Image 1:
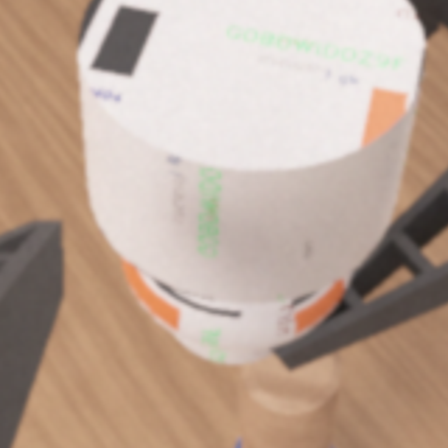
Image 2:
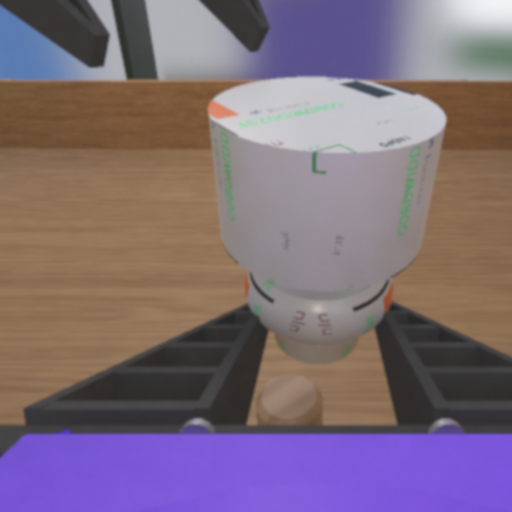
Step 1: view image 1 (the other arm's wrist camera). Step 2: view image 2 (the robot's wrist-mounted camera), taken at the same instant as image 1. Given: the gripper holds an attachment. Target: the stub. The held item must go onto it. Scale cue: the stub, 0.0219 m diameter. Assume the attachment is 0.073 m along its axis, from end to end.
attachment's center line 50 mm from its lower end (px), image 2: (323, 193)
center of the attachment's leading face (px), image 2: (316, 330)
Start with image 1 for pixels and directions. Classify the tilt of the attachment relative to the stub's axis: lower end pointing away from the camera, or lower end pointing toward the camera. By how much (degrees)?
toward, 5°
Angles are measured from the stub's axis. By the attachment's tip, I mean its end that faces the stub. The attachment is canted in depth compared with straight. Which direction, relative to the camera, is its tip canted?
Toward the camera
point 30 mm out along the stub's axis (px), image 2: (285, 323)
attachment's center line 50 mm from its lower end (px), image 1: (245, 135)
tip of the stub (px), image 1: (291, 359)
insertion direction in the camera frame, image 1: [-0.01, 0.67, 0.74]
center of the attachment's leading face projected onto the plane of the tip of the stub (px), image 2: (317, 376)
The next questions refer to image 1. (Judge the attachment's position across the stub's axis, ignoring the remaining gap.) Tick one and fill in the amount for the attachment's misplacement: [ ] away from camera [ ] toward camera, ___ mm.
Away from camera, 2.0 mm
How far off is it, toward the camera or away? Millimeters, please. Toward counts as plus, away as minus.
-2.0 mm
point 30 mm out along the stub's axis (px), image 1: (295, 288)
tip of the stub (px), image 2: (289, 395)
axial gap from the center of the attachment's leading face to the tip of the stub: 20.3 mm
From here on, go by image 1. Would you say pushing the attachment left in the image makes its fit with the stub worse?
Yes
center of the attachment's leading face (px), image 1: (234, 302)
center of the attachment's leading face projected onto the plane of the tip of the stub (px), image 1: (234, 349)
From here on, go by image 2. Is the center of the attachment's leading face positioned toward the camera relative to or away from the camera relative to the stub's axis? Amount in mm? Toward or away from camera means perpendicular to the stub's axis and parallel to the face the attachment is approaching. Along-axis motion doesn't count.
away, 7.5 mm
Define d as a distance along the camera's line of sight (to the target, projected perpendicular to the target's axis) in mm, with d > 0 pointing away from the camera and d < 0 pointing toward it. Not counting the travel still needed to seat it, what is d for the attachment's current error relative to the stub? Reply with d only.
7.5
